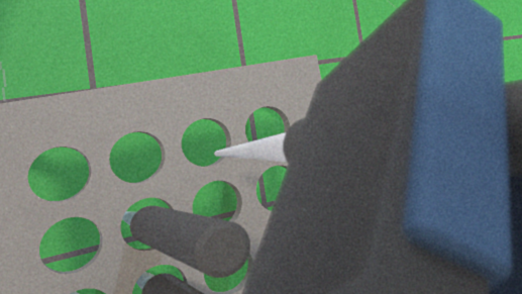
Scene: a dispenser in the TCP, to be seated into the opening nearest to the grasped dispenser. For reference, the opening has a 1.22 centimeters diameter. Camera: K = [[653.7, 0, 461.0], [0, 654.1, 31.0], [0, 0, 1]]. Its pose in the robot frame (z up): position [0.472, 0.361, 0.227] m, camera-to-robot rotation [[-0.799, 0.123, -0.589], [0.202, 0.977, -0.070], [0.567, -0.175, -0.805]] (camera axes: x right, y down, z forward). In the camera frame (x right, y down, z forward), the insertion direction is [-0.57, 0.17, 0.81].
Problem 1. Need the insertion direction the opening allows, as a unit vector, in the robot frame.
[0.00, 0.00, -1.00]
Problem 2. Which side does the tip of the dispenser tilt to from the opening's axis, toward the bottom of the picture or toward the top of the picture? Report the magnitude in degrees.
0.1° up
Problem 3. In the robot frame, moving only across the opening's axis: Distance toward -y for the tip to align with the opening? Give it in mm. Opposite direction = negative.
2.5
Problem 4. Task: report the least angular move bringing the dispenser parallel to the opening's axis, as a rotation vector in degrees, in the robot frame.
[0, 0, 0]
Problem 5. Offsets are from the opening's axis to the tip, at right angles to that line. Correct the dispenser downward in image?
No
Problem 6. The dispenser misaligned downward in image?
Yes
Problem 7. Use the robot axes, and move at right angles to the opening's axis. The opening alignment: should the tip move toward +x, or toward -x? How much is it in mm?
3.9 mm -x
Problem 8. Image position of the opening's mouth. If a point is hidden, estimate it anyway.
(206, 142)
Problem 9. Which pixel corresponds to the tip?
(217, 153)
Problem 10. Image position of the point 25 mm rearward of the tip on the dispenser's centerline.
(252, 150)
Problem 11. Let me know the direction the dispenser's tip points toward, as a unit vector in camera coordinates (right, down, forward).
[-0.57, 0.17, 0.80]
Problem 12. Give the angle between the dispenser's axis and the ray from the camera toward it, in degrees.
14.6
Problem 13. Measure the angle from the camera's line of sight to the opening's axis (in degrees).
13.7
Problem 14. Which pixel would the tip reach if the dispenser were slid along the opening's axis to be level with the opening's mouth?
(192, 155)
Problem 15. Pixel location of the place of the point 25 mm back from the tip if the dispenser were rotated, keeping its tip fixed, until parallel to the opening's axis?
(252, 150)
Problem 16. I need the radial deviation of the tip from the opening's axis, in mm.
4.7
